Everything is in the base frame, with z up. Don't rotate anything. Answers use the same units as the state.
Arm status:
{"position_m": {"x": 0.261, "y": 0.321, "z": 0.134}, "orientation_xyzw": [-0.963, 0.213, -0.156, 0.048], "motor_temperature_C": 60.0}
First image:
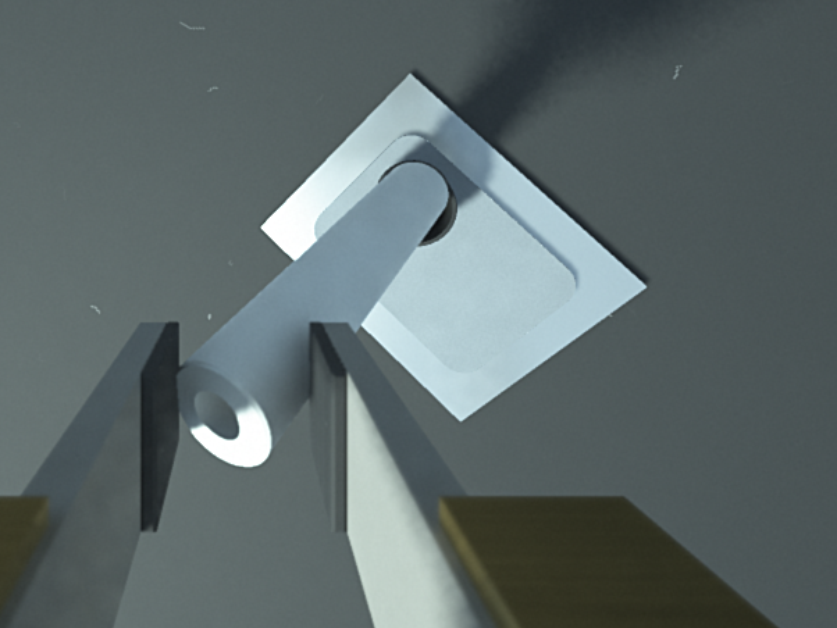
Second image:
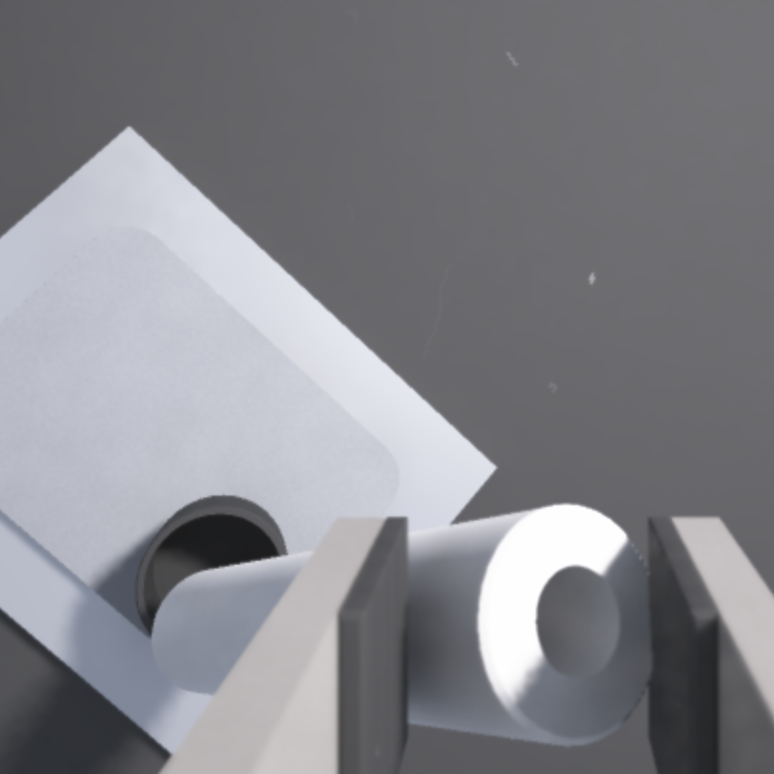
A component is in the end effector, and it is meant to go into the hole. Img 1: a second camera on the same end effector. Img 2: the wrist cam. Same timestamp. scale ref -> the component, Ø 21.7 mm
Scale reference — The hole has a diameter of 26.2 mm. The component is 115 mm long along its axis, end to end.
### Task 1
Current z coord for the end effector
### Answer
0.134

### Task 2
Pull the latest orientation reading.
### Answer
[-0.963, 0.213, -0.156, 0.048]
